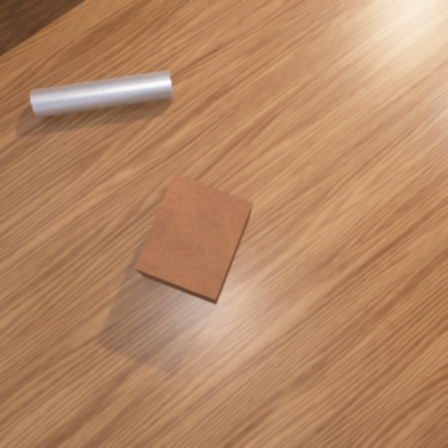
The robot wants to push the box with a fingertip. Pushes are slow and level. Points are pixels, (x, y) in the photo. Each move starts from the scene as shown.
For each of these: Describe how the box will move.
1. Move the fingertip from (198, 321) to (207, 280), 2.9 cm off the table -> It slides, and turns counterclockwise by about 10° (seen from above).
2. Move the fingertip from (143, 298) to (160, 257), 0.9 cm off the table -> It slides, and turns clockwise by about 5° (seen from above).
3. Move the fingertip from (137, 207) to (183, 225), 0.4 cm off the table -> It slides, and turns clockwise by about 15° (seen from above).
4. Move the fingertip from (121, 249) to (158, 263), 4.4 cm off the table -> It slides, and turns counterclockwise by about 15° (seen from above).
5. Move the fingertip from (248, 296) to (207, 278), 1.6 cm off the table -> It slides, and turns clockwise by about 25° (seen from above).
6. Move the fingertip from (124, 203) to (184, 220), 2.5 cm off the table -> It slides, and turns clockwise by about 15° (seen from above).
